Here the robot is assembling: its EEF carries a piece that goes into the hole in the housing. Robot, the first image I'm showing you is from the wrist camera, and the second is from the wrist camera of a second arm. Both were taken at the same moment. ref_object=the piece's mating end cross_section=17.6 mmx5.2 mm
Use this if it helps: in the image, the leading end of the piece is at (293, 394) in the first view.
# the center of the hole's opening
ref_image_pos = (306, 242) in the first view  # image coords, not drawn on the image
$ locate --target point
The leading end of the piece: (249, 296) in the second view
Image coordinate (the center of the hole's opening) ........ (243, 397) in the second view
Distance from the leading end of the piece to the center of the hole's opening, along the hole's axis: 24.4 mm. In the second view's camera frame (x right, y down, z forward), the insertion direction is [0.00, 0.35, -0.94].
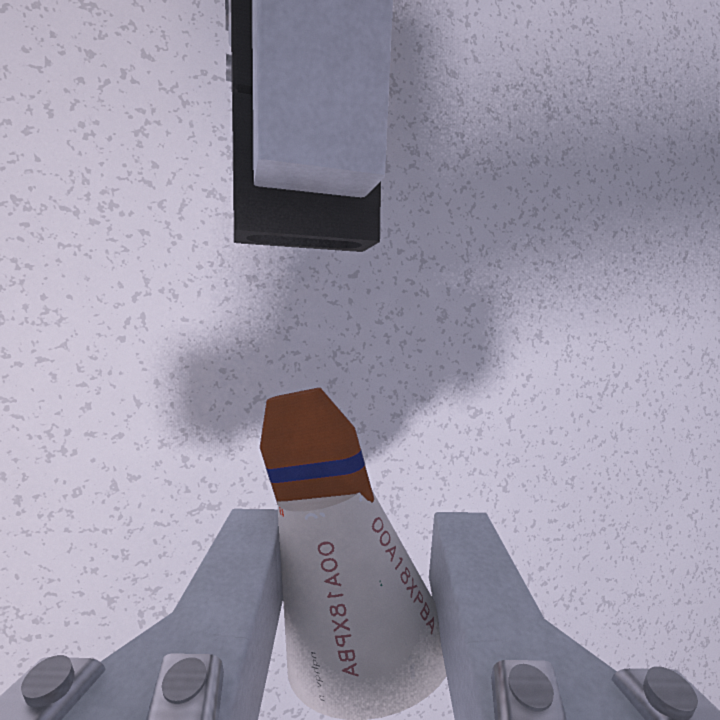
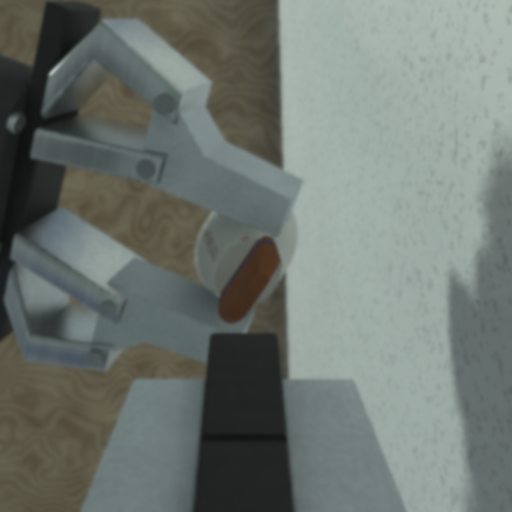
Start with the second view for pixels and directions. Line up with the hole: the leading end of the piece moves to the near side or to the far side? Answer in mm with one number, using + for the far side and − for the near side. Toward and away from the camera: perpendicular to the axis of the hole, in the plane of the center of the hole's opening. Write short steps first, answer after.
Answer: The second view: tip at (249, 296), hole at (243, 397)
The first view: tip at (293, 394), hole at (306, 242)
Let g be the gap along the axis, d the offset away from the second view's camera, and s the offset to the right in the second view
s ≈ 1.2 mm
In the second view it looks 17.4 mm out along the axis: 0.65 g - 0.76 d + 0.01 s = 17.4
In the first view it looks 24.1 mm out along the axis: 0.98 g + 0.04 d + 0.2 s = 24.1
Solving: g = 24.4 mm, d = -2.0 mm
So: 2.0
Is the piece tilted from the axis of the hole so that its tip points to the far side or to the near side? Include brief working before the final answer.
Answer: Tip at (249, 296)
30 mm back along its center line: (247, 260)
If it were straight, that would be at (248, 226)
The difference has a component of 31.8 px to the far side
At about 3.86 px/mm, that's 31.8 / 3.86 = 8.2 mm
Its back end leans asin(8.2 / 30) = 16° that way, so its tip points to the near side
So: near side
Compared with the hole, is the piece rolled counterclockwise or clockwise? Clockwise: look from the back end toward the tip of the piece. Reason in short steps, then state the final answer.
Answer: Across its tip, its midline runs from (243, 291) to (256, 300)
Matched to the hole, that would run from (242, 296) to (257, 296)
So it's rolled about 34° counterclockwise
So: counterclockwise
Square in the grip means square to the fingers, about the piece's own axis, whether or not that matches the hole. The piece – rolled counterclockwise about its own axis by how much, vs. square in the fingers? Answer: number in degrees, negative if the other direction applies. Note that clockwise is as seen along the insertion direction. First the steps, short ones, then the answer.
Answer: Across its tip, its midline runs from (243, 291) to (256, 300)
Square in the fingers, that would run from (242, 293) to (257, 298)
So it's rolled about 16° counterclockwise
So: 16
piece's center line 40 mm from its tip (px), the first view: (355, 605)
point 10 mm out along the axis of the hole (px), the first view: (305, 305)
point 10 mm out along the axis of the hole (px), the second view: (243, 353)
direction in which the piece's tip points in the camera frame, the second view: [0.01, 0.07, -1.00]
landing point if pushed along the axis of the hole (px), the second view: (251, 386)
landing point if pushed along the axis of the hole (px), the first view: (293, 242)
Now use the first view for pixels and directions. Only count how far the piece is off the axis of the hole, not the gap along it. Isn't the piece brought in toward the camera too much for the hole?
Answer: No
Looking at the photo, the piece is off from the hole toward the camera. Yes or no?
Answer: No
